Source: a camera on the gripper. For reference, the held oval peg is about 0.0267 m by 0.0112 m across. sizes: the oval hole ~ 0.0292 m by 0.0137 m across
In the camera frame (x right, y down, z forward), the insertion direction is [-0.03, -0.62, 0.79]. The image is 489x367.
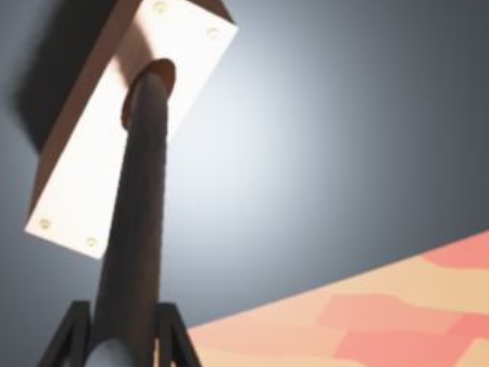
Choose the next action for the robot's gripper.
Tilt the held oval peg's tail end 5° to the right and 3° away from the viewer, pivoting on its tip. Twist it 26° clockwise, as seen from its tail end. Then slide it straight in.

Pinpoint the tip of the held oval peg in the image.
(150, 115)

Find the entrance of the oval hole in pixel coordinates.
(148, 96)

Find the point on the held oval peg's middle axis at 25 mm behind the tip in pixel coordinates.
(146, 152)

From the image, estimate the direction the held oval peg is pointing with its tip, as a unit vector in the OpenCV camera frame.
[0.07, -0.58, 0.81]

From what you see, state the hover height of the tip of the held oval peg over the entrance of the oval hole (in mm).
13.8

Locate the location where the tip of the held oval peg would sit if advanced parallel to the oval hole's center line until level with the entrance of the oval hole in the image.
(148, 96)

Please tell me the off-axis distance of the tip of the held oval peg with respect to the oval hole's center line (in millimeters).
0.0
